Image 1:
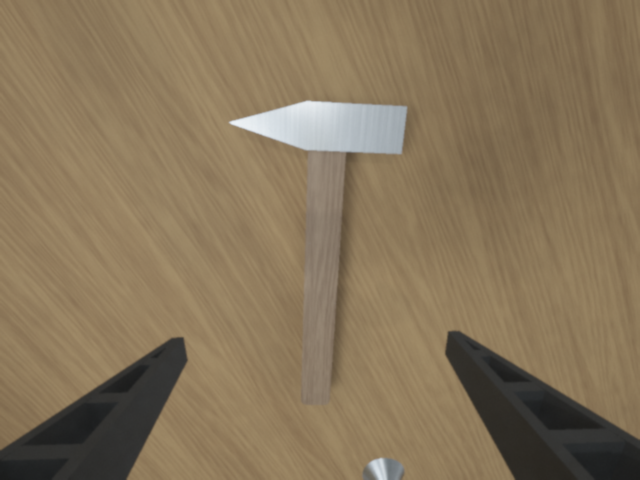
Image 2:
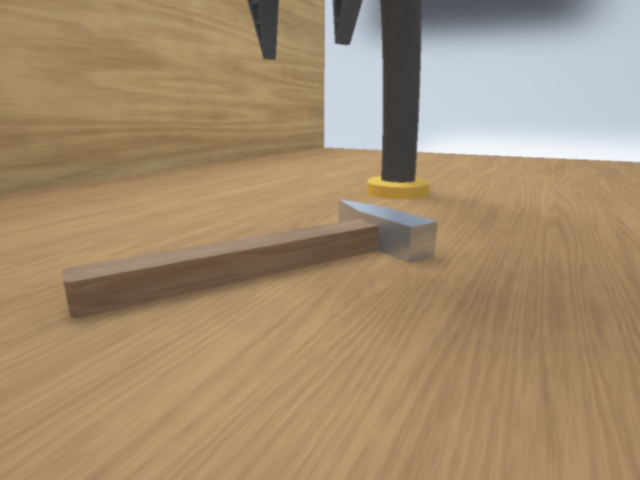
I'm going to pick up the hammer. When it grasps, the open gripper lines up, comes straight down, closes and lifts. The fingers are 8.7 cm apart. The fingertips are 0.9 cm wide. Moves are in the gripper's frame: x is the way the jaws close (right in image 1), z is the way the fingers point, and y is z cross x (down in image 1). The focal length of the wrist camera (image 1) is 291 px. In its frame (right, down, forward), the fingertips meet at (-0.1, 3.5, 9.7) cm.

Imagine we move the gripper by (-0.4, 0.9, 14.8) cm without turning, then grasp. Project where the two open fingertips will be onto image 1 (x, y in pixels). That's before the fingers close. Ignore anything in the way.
(258, 239) and (363, 238)

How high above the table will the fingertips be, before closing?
0.4 cm

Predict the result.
It swings in the fingers, since they grip too far from its center of mass.

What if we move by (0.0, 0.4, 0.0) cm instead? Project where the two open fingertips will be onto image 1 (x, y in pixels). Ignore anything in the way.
(187, 359) and (444, 352)

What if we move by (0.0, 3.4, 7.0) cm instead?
(243, 319) and (388, 316)
